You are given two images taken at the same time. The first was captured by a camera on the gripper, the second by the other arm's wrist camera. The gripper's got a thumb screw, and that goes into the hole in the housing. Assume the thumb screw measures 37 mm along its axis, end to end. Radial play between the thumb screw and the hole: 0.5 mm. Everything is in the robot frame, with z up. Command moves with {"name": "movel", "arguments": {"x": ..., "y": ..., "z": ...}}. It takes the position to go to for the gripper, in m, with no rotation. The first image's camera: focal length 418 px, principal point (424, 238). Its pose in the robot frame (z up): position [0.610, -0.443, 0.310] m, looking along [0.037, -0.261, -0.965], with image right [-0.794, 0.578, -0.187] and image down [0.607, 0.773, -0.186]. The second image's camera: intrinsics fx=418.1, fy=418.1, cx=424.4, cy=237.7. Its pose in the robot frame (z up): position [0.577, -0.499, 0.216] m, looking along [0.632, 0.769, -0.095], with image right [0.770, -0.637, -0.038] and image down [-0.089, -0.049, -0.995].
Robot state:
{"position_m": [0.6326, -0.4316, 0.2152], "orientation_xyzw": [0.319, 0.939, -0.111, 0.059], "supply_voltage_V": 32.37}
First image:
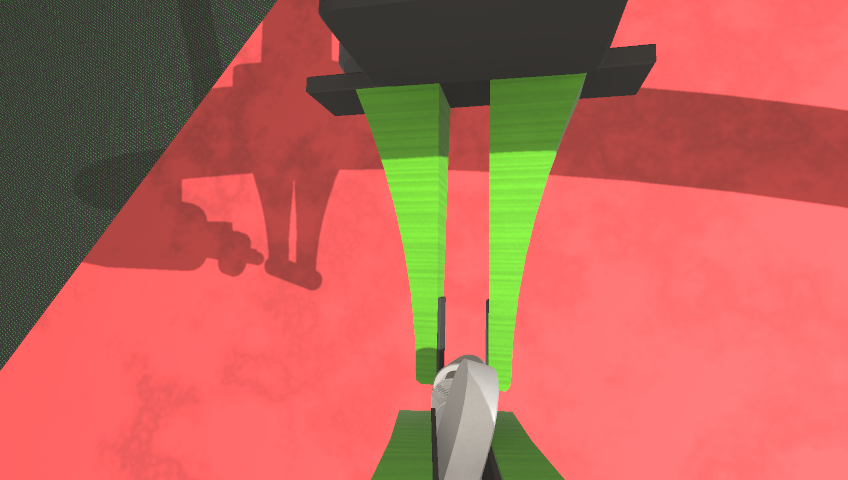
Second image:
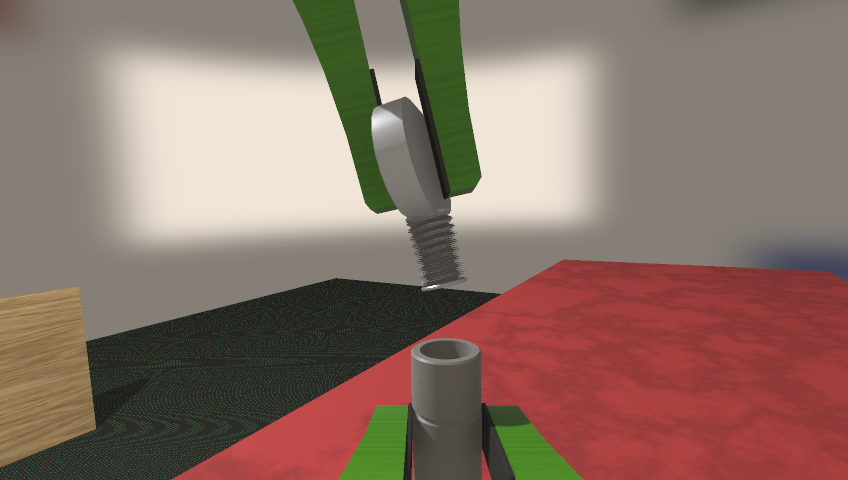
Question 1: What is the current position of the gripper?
[0.6326, -0.4316, 0.2152]

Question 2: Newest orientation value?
[0.319, 0.939, -0.111, 0.059]
